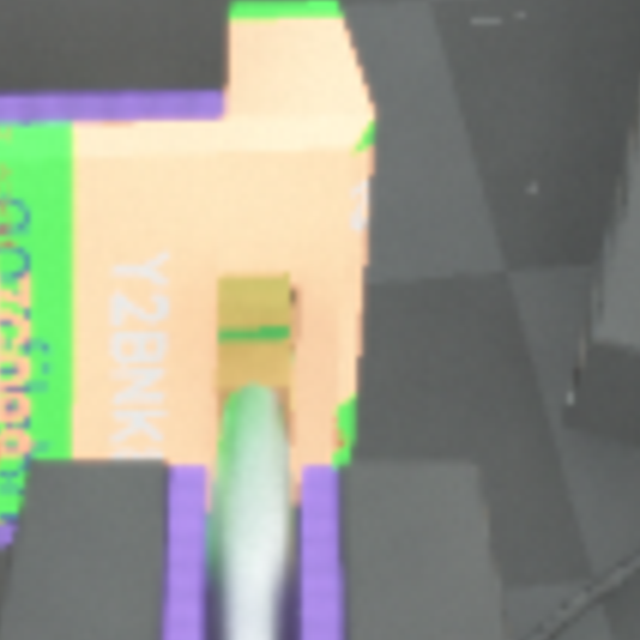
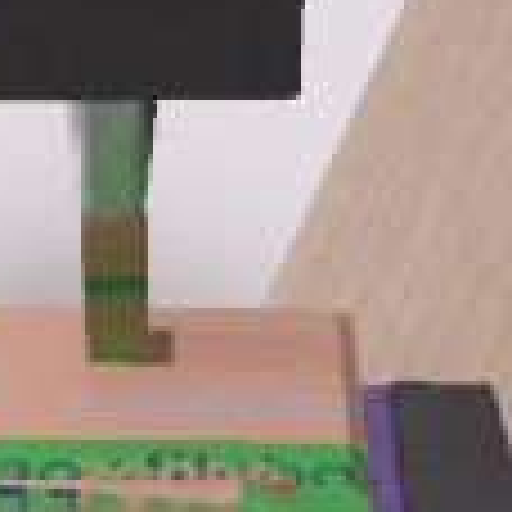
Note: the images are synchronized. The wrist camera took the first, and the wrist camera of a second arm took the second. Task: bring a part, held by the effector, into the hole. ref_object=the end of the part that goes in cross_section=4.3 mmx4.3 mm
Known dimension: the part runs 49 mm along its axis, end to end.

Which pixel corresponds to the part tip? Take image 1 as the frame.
[256, 303]
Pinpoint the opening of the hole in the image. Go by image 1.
[260, 321]
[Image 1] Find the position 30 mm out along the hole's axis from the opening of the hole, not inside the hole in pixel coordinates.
[337, 628]
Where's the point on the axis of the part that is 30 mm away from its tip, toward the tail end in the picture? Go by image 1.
[252, 604]
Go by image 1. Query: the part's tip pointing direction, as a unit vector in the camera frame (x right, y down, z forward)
[-0.01, -0.55, 0.83]
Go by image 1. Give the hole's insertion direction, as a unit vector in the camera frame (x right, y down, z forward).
[-0.16, -0.56, 0.81]
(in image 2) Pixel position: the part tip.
[115, 342]
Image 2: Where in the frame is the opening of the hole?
[139, 345]
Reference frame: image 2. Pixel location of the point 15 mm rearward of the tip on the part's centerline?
[112, 168]
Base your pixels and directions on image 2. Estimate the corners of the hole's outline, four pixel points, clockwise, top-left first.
[106, 326], [172, 327], [172, 364], [105, 363]
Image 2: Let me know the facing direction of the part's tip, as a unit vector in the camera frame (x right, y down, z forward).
[-0.02, 0.76, 0.65]
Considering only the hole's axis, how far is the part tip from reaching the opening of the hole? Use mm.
0.4 mm
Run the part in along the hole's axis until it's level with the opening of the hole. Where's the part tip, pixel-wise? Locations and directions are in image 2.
[115, 348]
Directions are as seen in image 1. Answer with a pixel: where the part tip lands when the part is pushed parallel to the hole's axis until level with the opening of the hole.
[255, 299]
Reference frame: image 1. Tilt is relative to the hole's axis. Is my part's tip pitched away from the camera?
Yes.
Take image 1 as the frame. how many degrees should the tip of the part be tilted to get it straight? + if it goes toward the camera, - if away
+3°
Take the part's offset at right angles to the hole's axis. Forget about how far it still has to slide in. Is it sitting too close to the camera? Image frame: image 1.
Yes
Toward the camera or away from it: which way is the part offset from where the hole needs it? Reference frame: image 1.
Toward
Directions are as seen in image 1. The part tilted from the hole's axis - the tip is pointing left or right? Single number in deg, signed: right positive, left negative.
8
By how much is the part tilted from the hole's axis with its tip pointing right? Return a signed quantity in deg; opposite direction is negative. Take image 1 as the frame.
8
